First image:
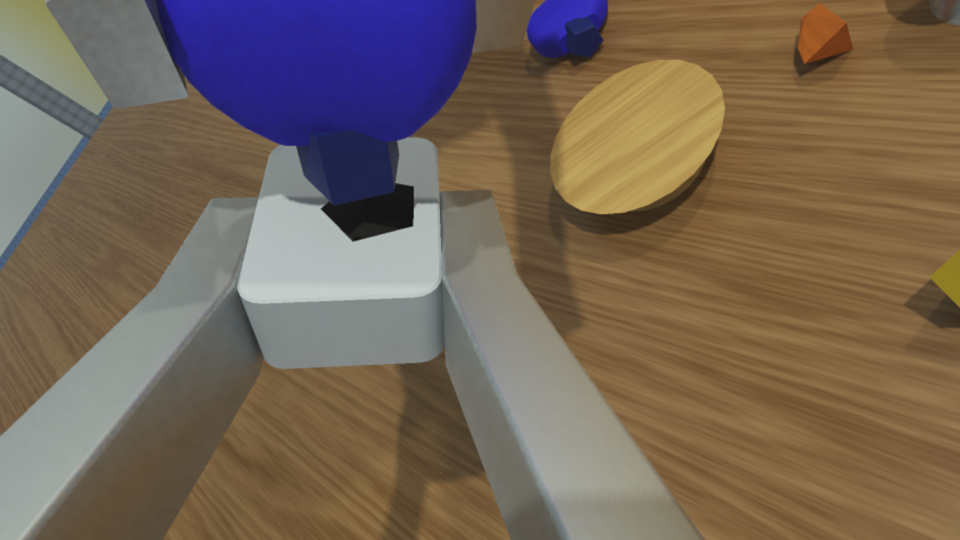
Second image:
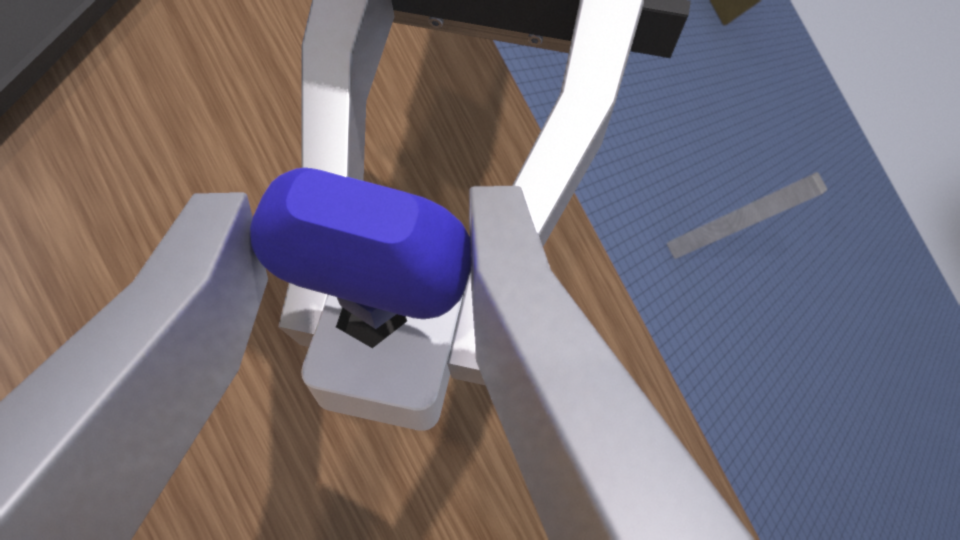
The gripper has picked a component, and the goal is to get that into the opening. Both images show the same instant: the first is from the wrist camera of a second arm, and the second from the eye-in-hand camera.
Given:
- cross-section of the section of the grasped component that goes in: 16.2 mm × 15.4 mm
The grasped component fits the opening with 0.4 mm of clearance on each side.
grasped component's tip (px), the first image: (356, 177)
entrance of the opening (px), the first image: (372, 207)
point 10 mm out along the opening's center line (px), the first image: (365, 161)
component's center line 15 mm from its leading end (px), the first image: (339, 93)
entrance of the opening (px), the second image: (371, 313)
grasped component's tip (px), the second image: (376, 294)
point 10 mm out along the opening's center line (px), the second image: (366, 295)
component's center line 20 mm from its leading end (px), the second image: (367, 260)
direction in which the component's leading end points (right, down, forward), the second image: [-0.05, 0.38, 0.92]
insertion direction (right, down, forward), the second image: [-0.03, 0.47, 0.88]
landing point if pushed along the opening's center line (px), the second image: (380, 309)
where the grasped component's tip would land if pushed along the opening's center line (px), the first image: (361, 213)

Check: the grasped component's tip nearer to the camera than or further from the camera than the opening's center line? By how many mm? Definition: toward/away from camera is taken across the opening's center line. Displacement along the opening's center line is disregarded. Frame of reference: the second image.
0.5 mm further

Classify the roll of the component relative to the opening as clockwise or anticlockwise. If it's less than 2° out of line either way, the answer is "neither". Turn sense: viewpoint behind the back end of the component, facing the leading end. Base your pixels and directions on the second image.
clockwise

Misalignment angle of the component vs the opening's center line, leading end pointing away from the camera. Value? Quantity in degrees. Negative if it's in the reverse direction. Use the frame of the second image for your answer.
6

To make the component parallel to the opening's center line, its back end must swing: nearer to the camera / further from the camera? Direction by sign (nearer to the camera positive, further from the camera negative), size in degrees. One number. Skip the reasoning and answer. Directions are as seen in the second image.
-6

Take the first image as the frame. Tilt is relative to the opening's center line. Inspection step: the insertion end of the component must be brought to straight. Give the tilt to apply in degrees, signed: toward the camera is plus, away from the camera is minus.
-6°

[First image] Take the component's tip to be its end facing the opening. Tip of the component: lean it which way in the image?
Left

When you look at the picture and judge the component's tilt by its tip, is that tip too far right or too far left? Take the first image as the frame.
The tip is too far right.
